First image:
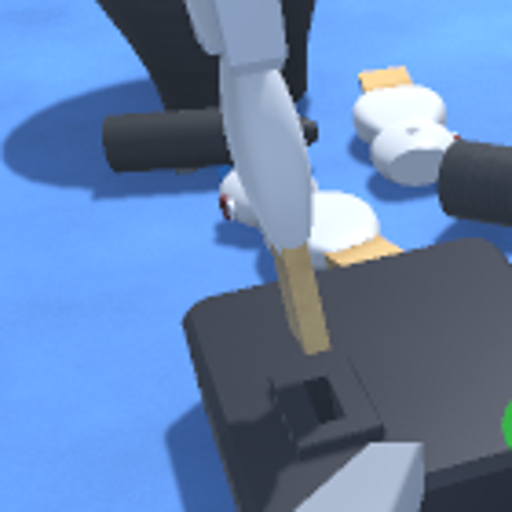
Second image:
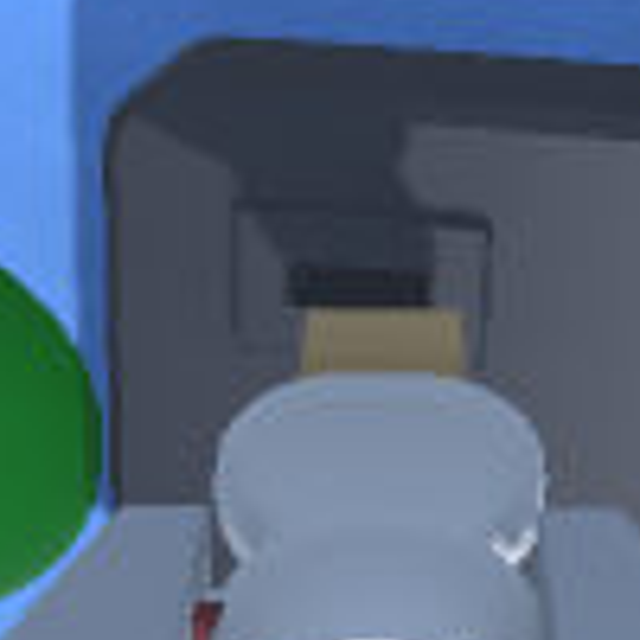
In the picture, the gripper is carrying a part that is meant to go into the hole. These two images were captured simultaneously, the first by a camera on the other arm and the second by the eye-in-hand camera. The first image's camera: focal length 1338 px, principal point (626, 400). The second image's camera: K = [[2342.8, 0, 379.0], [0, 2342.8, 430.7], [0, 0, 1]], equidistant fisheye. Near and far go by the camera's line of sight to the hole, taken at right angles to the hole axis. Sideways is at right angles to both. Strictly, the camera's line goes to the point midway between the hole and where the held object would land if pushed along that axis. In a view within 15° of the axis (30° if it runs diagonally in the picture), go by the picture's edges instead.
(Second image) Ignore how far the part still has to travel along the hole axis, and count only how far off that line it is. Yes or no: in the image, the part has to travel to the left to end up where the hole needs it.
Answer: Yes

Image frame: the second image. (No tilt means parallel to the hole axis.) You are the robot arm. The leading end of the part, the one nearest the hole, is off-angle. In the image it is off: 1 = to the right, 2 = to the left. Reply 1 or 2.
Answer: 2

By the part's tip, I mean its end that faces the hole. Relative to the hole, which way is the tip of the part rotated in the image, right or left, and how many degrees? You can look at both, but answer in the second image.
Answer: Left, 10 degrees
